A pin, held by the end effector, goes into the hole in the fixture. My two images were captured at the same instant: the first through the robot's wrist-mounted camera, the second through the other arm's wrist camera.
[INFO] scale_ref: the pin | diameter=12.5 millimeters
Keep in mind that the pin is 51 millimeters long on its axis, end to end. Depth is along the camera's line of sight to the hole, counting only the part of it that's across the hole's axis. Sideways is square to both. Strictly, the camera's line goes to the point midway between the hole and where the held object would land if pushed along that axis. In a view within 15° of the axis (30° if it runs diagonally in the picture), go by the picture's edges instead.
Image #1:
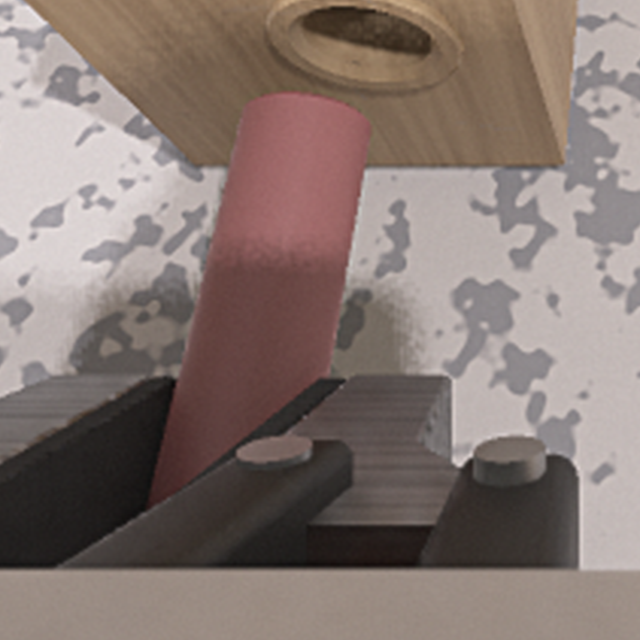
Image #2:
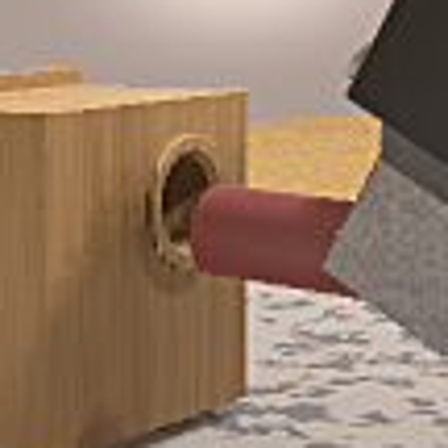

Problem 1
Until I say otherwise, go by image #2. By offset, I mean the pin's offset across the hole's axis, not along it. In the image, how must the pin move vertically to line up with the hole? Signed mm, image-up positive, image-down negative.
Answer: +3 mm
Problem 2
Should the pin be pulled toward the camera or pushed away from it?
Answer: pushed
